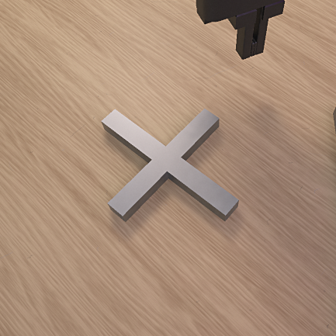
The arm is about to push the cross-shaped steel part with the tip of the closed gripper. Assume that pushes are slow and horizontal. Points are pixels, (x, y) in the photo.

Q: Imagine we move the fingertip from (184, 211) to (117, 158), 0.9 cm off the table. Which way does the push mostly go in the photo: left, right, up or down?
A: left

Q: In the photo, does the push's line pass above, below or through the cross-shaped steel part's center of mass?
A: Below it

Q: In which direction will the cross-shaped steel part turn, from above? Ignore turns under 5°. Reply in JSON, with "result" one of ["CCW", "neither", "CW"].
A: {"result": "CW"}
